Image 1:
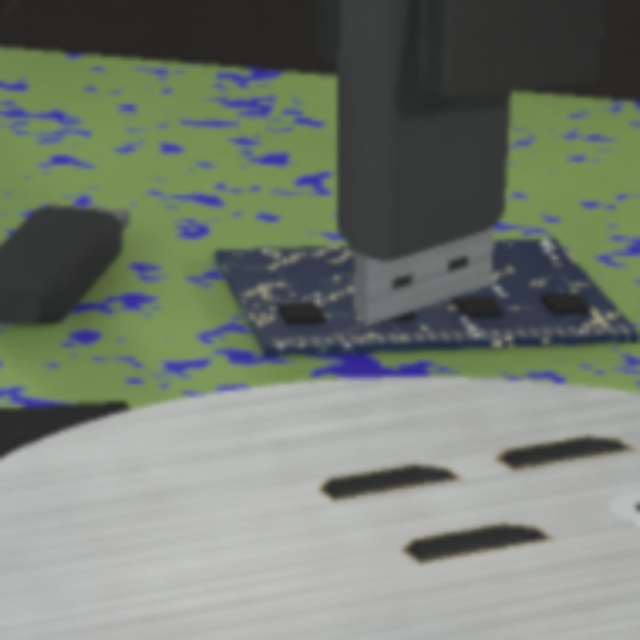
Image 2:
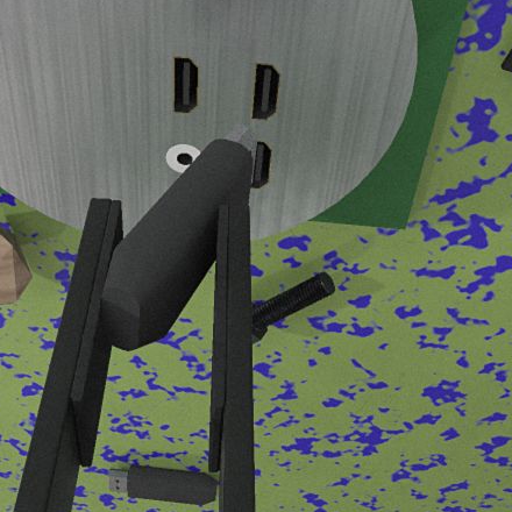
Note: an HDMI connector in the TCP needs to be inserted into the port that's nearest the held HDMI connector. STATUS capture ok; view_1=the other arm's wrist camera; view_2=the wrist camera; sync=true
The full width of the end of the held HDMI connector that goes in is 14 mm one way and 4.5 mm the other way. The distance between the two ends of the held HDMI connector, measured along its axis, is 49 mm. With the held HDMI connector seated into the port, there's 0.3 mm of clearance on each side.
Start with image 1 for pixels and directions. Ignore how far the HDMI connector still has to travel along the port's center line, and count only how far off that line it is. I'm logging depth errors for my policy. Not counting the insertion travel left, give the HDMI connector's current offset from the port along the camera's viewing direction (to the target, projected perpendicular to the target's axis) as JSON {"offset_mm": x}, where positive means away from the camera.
{"offset_mm": -3}
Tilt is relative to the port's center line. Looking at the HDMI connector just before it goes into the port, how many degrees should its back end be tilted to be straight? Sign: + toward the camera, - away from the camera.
-20°
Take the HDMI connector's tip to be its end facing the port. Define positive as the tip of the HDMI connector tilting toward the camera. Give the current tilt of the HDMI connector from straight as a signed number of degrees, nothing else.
-20
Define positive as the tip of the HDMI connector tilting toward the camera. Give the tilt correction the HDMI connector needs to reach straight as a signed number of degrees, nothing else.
20
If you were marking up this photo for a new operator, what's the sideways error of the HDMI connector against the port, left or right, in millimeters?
Right, 3 mm
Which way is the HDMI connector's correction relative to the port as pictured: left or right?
Left
